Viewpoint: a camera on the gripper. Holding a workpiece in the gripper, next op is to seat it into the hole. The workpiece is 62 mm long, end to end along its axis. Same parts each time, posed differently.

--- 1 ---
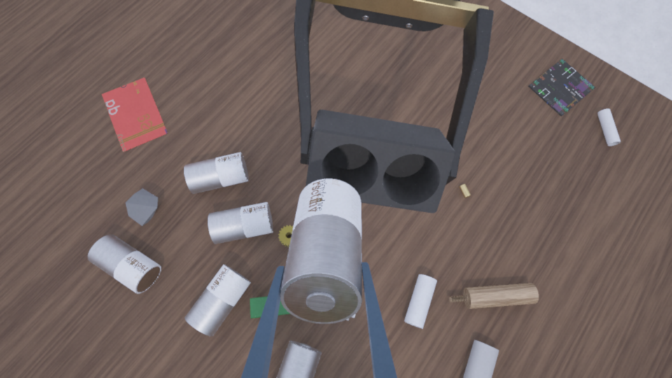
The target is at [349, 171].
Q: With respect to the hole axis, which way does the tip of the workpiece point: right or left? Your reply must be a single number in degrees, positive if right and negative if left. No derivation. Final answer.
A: 1.6

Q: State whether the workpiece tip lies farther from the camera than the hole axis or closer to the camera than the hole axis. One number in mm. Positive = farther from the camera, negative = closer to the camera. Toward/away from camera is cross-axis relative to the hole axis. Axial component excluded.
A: 5

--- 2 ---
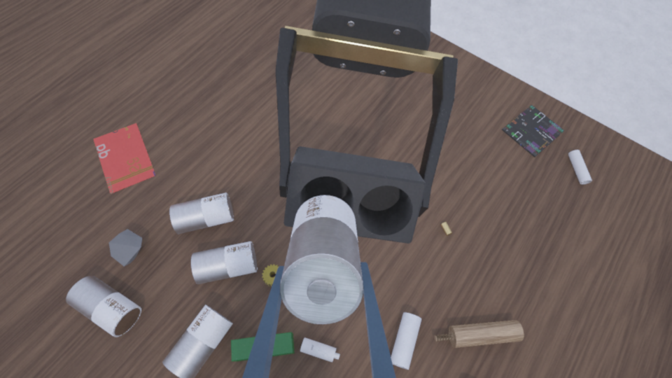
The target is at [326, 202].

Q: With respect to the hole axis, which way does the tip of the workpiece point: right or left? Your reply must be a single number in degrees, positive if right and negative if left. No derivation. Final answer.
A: 0.0

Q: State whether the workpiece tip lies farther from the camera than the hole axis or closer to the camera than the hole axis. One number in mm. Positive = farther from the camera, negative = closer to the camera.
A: 0

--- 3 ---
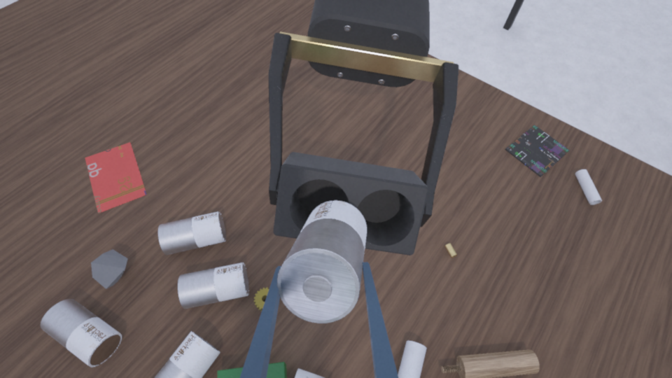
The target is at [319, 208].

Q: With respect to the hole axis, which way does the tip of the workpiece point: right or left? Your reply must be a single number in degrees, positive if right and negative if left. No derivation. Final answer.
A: 7.1

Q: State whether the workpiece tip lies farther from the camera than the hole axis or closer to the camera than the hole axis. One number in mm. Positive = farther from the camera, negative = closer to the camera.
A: 8

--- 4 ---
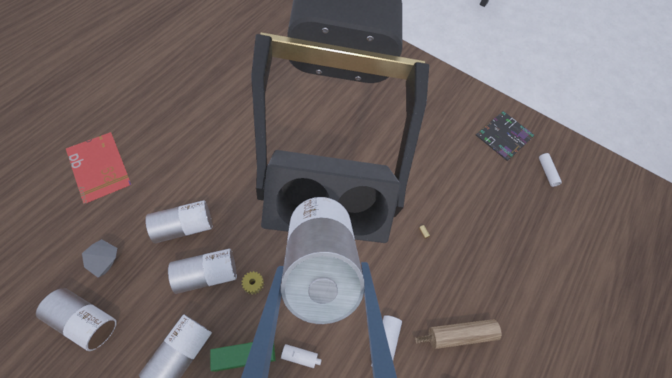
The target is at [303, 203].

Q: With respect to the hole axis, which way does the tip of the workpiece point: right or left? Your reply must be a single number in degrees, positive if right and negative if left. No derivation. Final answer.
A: 0.0

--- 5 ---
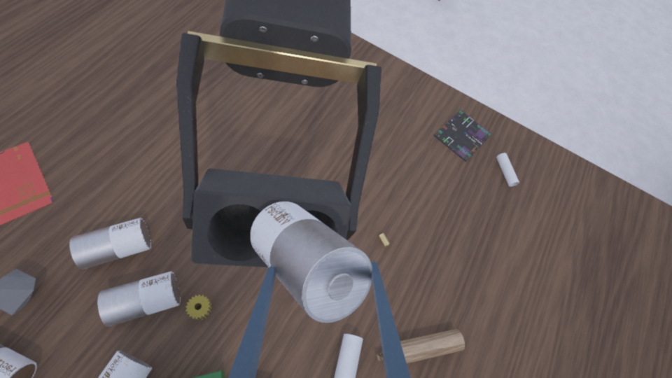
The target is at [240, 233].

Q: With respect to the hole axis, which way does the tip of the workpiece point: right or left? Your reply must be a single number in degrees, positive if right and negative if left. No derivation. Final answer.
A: -21.1

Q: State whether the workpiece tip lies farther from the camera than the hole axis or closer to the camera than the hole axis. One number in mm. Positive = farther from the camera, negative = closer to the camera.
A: -6

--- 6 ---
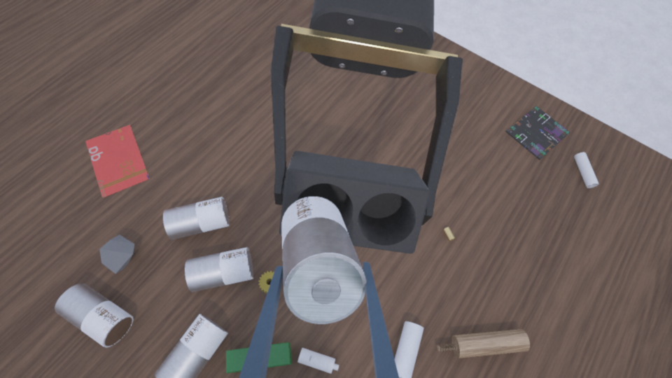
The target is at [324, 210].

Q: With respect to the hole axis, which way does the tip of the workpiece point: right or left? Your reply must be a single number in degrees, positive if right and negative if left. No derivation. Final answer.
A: -8.1

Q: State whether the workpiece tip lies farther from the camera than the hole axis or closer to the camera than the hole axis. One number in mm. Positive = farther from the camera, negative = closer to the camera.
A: 2

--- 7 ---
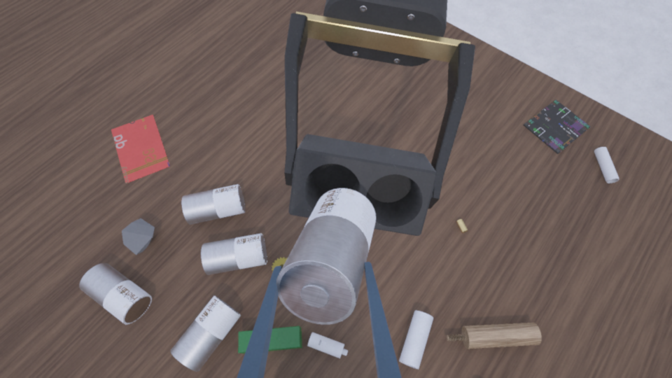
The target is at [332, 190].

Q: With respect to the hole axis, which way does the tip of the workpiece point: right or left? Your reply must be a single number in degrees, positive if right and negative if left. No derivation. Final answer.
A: 8.9

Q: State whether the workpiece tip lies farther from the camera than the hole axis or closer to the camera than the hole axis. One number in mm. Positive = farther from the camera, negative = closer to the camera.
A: 3
